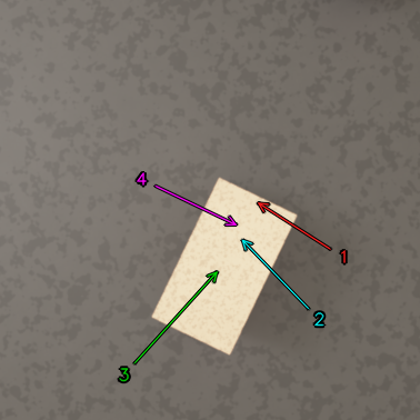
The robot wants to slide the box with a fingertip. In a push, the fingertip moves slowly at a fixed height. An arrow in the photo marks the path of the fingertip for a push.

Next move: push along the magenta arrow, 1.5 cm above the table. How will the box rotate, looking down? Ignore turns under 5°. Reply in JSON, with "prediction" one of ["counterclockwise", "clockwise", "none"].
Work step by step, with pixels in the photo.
The push goes from [155, 185] to [235, 224].
In the photo, it goes mostly right.
The center of mass is at [226, 261].
The push's line passes above the center of mass.
Pushing right, above the center of mass, turns it clockwise.
Answer: {"prediction": "clockwise"}
